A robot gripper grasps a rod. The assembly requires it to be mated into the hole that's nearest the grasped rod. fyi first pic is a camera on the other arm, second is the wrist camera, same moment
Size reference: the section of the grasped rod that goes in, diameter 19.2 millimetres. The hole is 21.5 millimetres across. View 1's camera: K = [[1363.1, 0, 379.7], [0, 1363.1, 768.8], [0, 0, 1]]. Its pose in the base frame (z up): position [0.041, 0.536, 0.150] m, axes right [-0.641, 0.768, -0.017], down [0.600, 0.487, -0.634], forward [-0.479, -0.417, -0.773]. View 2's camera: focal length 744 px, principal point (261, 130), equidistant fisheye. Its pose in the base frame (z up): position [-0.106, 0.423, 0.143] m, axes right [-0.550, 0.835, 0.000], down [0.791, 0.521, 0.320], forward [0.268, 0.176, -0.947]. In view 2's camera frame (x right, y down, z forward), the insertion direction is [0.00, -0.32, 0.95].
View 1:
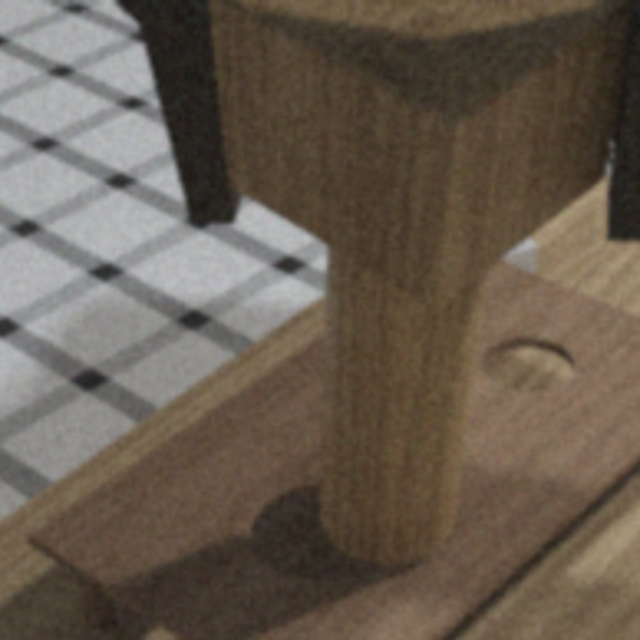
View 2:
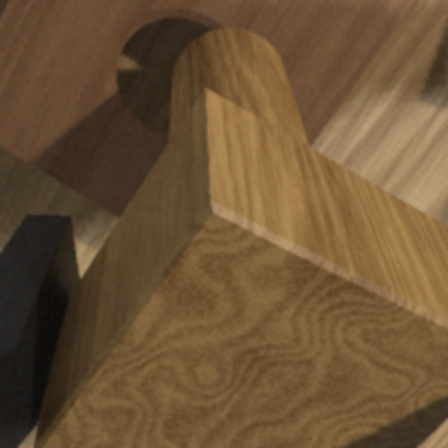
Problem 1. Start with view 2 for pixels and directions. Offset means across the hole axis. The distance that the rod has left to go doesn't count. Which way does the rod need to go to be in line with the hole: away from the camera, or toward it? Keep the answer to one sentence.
It needs to go away from the camera.
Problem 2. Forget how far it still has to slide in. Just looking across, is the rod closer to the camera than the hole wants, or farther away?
closer
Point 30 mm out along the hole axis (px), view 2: (150, 136)
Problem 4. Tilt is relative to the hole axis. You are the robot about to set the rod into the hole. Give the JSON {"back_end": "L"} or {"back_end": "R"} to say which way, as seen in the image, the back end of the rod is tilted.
{"back_end": "R"}
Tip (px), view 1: (386, 514)
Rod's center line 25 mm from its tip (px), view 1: (398, 380)
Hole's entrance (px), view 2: (175, 79)
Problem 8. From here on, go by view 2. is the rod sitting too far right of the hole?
yes
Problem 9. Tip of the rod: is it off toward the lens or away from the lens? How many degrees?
Toward the lens, 5.2°
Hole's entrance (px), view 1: (321, 525)
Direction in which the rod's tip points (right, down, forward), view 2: [-0.08, -0.43, 0.90]
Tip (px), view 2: (229, 82)
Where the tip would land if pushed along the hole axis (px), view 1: (387, 528)
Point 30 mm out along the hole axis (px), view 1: (310, 345)
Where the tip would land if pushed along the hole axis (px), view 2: (229, 78)
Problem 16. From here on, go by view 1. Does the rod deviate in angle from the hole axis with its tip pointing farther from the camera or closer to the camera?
Farther
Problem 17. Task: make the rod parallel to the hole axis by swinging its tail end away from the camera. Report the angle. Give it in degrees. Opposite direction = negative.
7.6
